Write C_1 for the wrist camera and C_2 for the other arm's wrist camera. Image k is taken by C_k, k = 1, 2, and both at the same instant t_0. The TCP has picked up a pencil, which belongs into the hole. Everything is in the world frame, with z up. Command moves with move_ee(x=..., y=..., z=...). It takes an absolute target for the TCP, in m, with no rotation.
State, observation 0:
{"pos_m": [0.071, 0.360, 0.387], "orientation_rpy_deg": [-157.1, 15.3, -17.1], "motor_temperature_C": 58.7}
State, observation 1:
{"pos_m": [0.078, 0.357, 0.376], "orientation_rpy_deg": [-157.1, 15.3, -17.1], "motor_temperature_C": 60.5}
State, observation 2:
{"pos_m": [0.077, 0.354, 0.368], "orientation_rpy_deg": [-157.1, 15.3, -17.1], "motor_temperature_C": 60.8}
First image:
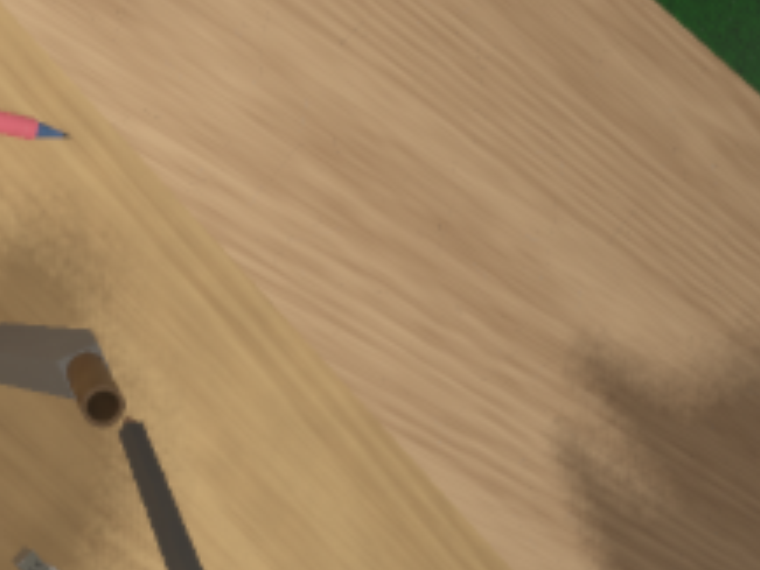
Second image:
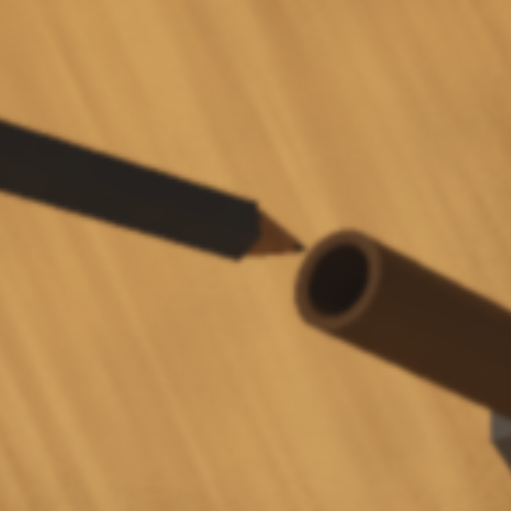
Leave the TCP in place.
move_ee(x=0.077, y=0.354, z=0.368)
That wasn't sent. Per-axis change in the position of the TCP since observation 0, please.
[0.006, -0.006, -0.019]
